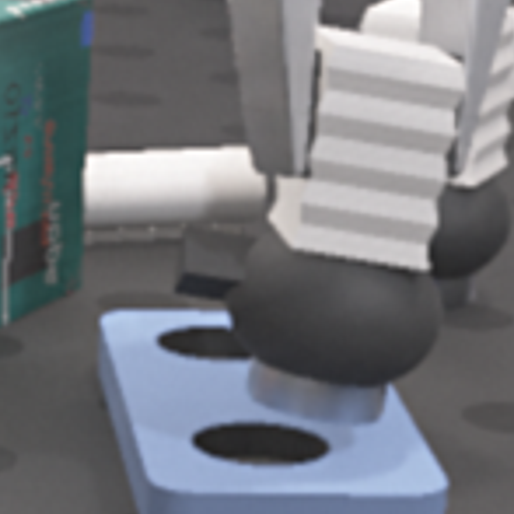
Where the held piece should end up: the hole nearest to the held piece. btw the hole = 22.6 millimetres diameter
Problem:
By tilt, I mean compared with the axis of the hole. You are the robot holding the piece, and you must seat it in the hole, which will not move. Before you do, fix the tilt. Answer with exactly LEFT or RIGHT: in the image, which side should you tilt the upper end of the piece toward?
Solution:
LEFT
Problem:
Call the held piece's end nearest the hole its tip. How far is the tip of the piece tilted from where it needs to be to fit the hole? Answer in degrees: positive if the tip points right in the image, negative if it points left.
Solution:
-7°
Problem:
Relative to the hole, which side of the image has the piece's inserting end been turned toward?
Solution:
Left
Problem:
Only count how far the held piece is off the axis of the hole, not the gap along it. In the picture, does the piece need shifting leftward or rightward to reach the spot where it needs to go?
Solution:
It needs shifting leftward.
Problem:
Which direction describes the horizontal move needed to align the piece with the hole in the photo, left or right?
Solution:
Left
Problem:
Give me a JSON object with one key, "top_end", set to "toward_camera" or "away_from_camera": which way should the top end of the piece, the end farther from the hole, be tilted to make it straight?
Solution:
{"top_end": "toward_camera"}
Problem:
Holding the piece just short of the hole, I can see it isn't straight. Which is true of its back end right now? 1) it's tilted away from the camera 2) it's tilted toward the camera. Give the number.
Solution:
1
